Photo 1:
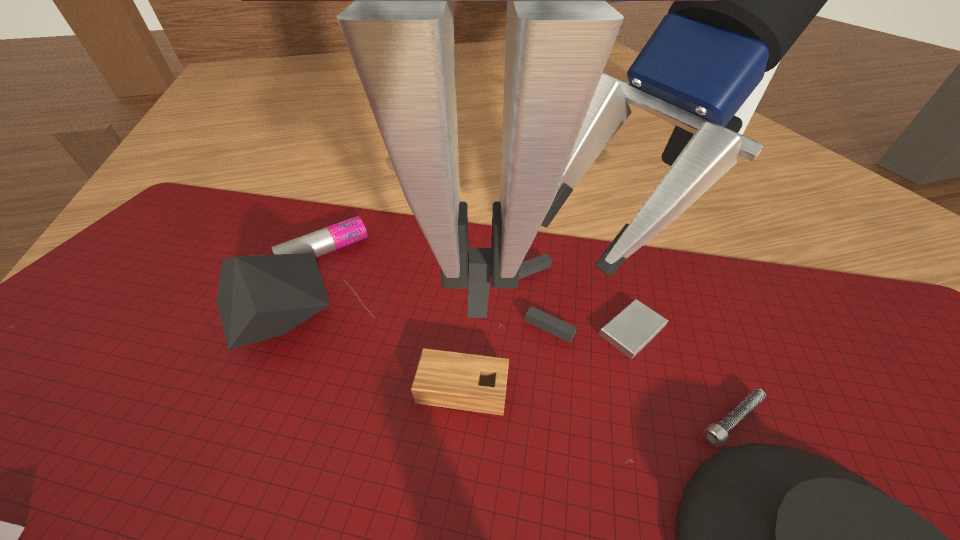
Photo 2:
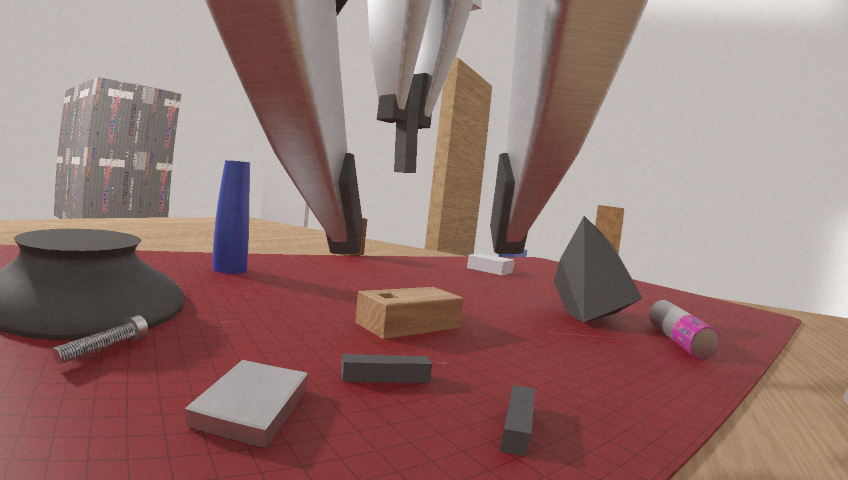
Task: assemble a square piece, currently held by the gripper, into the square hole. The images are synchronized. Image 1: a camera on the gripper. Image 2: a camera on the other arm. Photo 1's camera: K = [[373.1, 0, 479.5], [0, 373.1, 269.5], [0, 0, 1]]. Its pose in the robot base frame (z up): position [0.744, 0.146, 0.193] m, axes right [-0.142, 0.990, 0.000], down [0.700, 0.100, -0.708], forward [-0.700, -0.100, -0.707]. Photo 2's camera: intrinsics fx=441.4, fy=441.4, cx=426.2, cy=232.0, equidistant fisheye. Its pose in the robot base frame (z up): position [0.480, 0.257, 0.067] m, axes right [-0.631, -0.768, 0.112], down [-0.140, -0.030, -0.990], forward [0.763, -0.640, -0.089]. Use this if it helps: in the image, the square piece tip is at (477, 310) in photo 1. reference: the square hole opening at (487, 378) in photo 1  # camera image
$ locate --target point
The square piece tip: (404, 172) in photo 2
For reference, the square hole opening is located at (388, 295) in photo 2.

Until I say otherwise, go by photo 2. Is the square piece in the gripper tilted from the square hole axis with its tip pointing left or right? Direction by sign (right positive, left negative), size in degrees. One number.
4
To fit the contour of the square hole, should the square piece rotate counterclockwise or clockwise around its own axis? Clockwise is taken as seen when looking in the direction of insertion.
clockwise
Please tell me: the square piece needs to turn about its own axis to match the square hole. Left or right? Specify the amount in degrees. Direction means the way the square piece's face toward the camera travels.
left, 8°
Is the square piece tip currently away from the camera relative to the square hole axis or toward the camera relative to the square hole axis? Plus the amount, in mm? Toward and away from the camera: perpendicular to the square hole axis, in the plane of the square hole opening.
away, 5.3 mm
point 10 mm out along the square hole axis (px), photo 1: (487, 368)
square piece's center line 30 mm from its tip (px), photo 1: (480, 258)
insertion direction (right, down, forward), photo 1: [0.00, 0.71, 0.71]
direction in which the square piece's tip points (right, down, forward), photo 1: [-0.04, 0.67, 0.74]
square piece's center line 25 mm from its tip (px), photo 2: (407, 120)
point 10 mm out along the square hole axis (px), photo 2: (390, 275)
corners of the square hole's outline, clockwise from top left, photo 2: (376, 293), (390, 292), (400, 297), (386, 298)
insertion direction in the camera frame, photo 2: [-0.11, 0.99, 0.09]
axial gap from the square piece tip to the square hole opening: 59.3 mm
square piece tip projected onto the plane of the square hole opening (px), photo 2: (392, 293)
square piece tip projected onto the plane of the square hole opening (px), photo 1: (477, 383)
